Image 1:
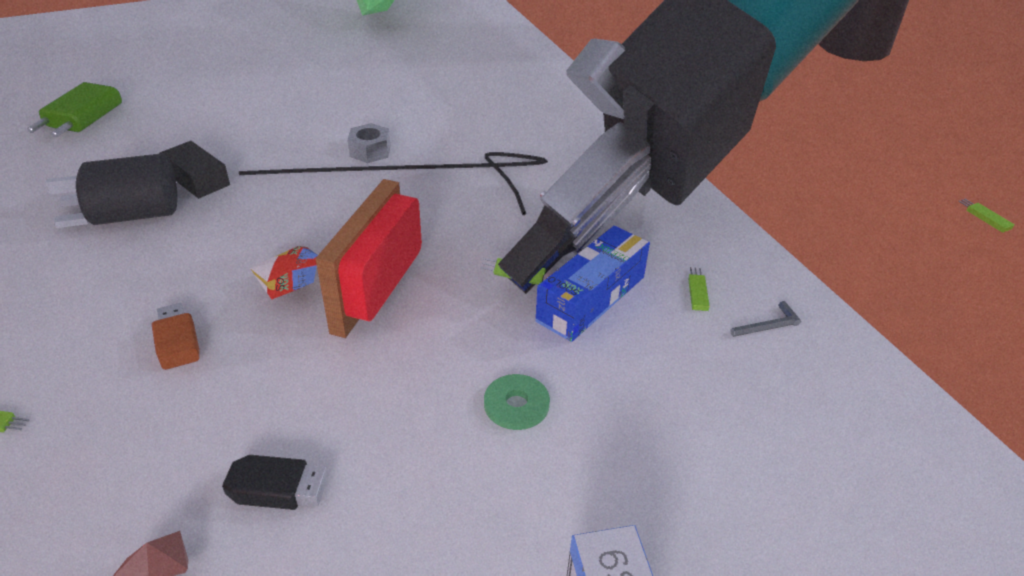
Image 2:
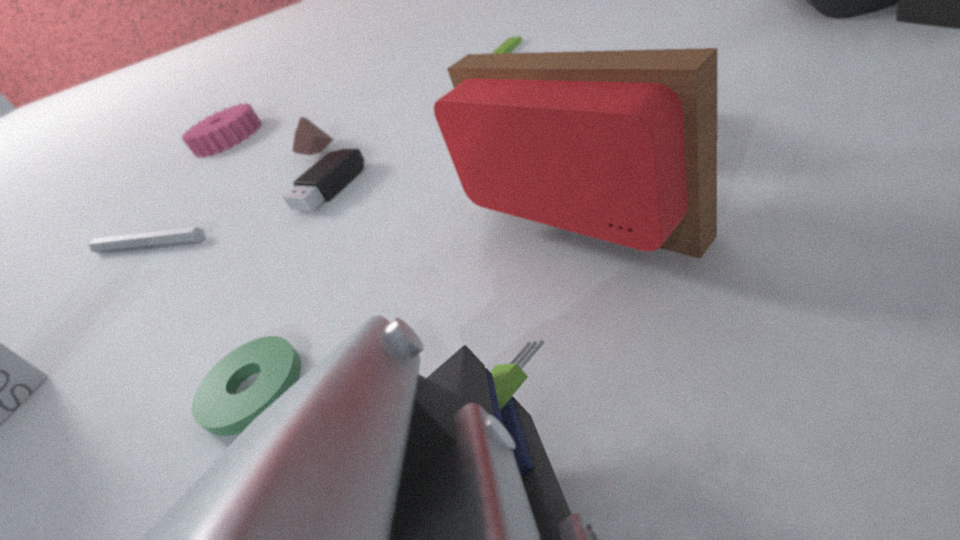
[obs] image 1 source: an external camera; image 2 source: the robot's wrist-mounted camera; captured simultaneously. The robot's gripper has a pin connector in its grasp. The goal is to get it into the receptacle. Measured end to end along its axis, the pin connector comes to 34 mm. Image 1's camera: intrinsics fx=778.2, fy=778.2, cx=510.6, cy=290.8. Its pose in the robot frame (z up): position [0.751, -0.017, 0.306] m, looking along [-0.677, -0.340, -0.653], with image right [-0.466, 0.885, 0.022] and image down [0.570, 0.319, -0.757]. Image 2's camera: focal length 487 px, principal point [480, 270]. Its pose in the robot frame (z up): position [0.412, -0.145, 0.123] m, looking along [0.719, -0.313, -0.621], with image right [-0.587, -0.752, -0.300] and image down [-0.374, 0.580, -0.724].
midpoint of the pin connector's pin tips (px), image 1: [481, 262]
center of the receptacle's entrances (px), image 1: [414, 251]
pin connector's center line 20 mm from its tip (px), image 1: [517, 271]
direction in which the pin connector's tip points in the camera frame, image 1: [-0.95, -0.22, 0.23]
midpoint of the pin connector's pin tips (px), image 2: [536, 342]
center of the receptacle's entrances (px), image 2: [620, 228]
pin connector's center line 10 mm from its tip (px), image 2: [505, 378]
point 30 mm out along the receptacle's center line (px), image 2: [546, 312]
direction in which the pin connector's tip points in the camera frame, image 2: [0.65, -0.63, 0.42]
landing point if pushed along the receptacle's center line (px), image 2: [631, 230]
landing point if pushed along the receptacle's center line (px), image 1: [416, 248]

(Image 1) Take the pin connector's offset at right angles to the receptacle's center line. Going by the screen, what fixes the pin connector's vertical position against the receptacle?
Bring it lower

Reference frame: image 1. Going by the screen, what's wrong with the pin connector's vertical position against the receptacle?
It's high

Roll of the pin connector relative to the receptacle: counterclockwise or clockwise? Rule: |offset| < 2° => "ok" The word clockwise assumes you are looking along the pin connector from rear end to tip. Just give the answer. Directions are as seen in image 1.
counterclockwise

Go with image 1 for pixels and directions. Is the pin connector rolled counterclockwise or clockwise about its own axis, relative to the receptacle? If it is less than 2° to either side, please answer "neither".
counterclockwise

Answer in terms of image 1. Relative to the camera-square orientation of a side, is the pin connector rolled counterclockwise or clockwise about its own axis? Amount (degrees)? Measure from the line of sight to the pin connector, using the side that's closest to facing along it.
Unclear from this view: probably between 39° clockwise and 3° counterclockwise. A closer look or another angle would help.

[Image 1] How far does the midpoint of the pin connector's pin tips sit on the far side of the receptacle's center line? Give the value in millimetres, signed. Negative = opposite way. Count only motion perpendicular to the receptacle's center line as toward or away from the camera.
2.3

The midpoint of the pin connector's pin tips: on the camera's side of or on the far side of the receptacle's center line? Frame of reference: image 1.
far side
